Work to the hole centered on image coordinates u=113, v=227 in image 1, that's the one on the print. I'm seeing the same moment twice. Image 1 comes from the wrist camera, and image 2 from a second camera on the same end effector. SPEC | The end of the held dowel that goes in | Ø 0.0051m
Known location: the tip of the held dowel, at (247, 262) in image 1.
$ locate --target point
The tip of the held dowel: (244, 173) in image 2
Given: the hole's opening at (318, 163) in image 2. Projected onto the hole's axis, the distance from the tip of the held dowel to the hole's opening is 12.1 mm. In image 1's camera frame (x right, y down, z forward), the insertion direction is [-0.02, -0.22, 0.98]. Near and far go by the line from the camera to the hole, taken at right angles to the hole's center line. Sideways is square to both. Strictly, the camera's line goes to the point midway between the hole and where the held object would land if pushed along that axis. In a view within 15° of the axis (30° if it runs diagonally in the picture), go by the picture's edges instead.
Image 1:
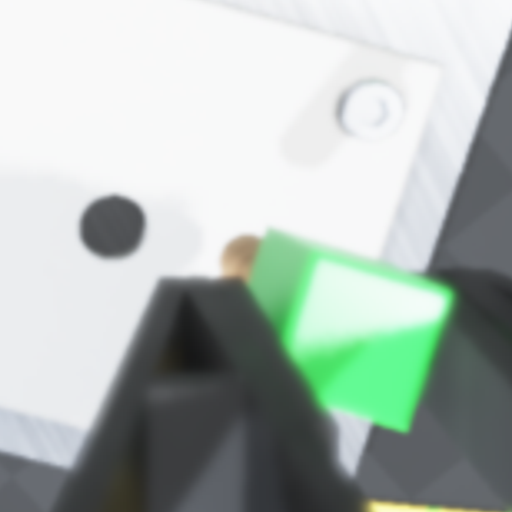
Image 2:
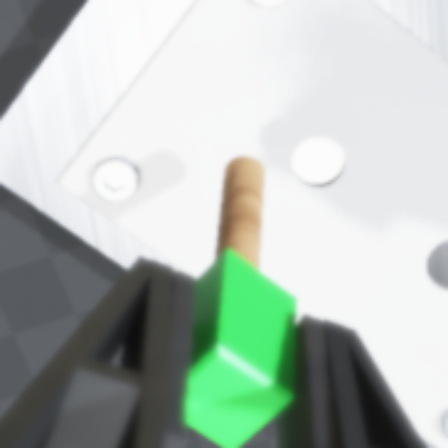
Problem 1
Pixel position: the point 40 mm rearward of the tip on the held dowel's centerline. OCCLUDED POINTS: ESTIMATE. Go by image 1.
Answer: (356, 337)
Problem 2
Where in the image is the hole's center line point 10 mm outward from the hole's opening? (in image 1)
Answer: (126, 261)
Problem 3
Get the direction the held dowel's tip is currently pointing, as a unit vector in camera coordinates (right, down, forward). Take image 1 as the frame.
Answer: [-0.01, -0.03, 1.00]
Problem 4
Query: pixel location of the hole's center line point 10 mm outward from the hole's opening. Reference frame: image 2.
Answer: (323, 192)
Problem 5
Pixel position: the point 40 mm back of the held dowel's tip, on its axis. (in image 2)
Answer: (225, 393)
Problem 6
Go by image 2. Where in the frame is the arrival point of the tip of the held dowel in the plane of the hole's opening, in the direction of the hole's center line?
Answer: (242, 138)
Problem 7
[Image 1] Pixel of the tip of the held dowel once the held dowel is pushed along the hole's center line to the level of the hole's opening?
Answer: (223, 221)
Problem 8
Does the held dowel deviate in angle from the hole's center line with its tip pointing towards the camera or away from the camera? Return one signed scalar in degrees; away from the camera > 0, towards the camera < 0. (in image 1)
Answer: 10.1
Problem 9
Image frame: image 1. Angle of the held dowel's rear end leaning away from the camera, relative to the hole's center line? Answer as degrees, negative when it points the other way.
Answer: -10.1
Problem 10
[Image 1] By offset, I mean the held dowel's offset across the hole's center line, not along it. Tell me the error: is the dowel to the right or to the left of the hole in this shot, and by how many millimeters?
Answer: To the right, 9 millimeters
